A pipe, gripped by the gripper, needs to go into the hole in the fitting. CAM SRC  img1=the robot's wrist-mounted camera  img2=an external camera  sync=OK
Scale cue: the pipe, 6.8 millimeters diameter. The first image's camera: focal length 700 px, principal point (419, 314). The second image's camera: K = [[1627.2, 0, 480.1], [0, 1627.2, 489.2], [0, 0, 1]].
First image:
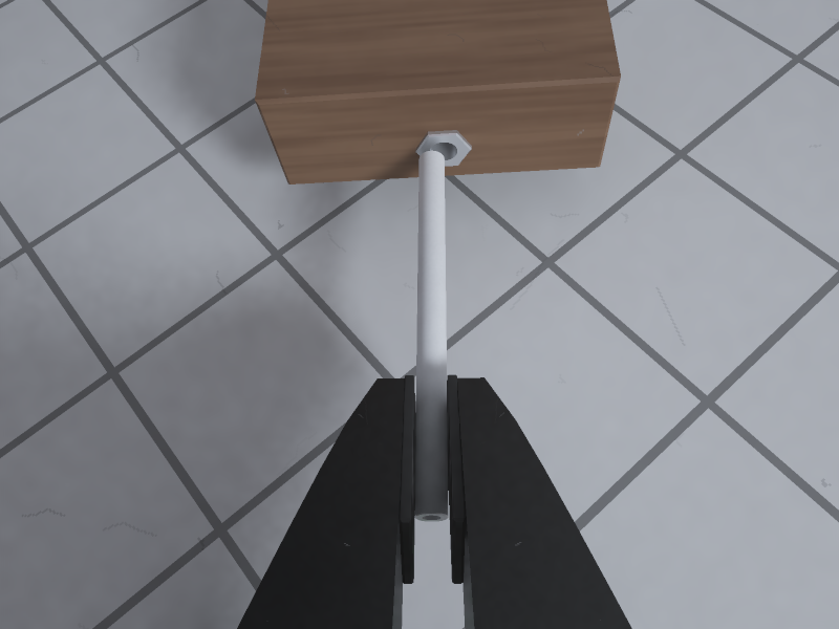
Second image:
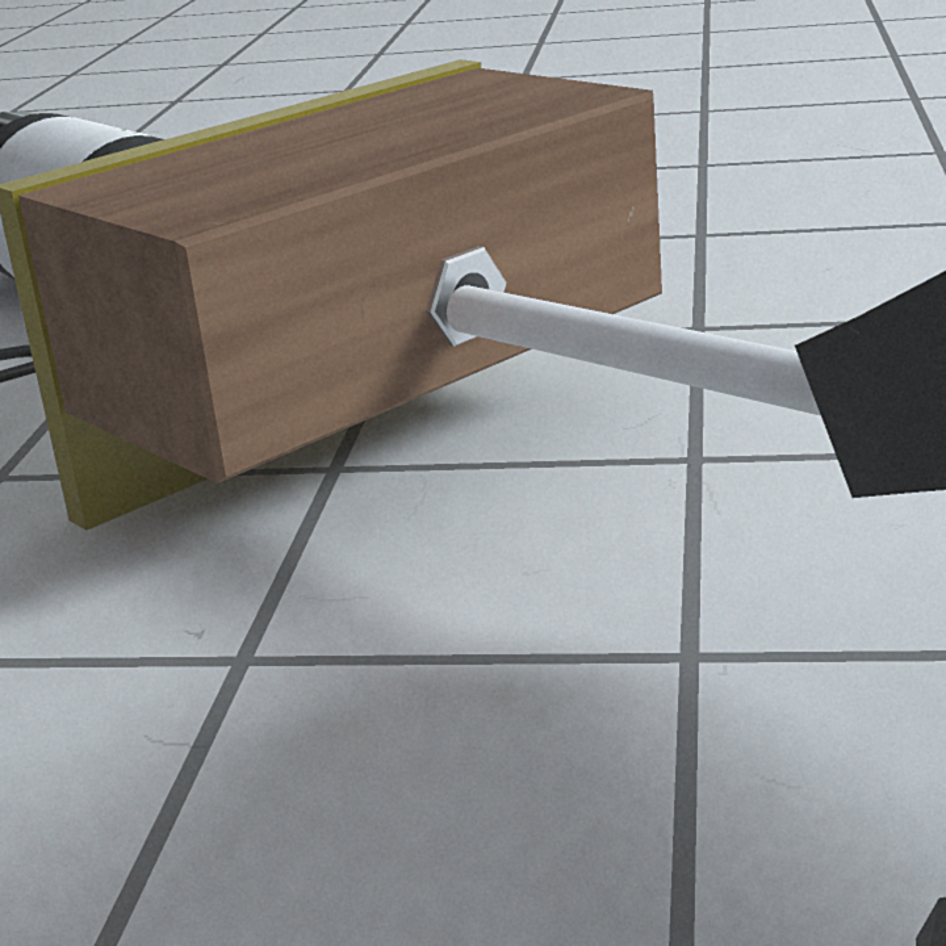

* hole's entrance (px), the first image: (443, 151)
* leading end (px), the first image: (431, 159)
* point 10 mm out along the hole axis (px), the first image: (444, 181)
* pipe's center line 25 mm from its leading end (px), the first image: (431, 234)
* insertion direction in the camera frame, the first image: [-0.01, -0.89, 0.46]
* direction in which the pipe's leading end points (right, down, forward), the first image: [0.01, -0.86, 0.50]
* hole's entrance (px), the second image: (471, 297)
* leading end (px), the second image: (464, 309)
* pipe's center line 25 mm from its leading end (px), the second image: (586, 335)
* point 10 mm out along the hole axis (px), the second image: (518, 310)
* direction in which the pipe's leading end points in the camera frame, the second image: [-0.66, -0.22, 0.72]
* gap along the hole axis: 2 mm
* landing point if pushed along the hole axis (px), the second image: (454, 306)
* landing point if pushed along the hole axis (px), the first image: (431, 153)

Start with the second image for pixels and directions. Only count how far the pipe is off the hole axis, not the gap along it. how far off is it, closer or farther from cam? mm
closer, 3 mm

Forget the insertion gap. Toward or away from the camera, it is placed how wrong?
Too much toward the camera

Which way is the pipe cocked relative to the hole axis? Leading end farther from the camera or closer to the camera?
farther

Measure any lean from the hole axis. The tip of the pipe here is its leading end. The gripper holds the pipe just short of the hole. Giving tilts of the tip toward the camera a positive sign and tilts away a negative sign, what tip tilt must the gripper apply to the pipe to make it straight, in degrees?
+2°

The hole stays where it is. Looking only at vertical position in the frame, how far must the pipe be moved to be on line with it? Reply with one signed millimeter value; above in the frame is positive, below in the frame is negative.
+2 mm

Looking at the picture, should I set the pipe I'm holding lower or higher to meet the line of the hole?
higher

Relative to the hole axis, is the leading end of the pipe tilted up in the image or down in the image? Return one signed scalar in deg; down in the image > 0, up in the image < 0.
2

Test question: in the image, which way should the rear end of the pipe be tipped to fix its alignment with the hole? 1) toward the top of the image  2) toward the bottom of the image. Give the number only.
2
